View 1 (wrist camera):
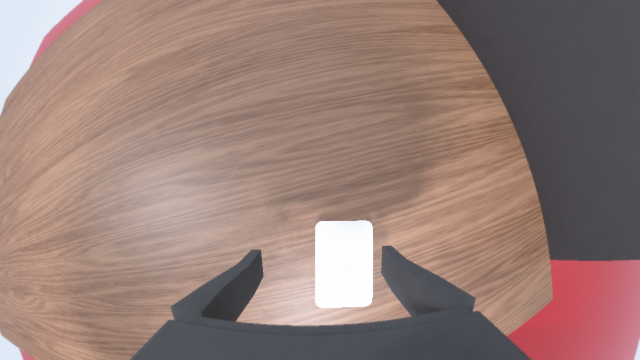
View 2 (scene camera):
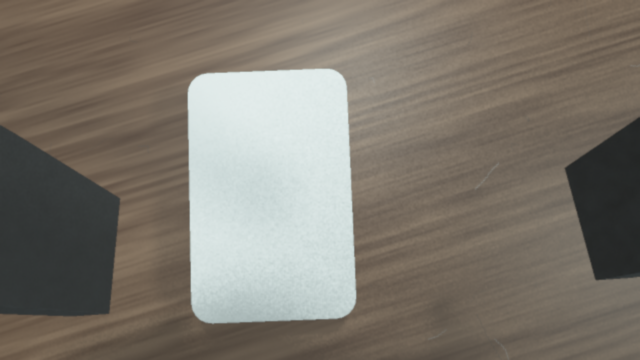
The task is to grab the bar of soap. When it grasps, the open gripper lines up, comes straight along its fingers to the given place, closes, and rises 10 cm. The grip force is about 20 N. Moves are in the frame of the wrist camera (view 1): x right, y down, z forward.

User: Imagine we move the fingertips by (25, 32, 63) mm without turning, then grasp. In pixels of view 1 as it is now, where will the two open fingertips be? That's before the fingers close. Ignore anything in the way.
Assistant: (303, 273) and (388, 268)

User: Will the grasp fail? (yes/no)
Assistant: yes

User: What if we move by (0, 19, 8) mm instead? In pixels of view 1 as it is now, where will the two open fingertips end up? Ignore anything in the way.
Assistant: (266, 282) and (377, 279)

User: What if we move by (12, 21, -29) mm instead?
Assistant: (273, 310) and (408, 302)

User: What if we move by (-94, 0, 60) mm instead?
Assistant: (190, 236) and (267, 239)

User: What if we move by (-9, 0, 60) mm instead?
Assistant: (267, 242) and (356, 240)
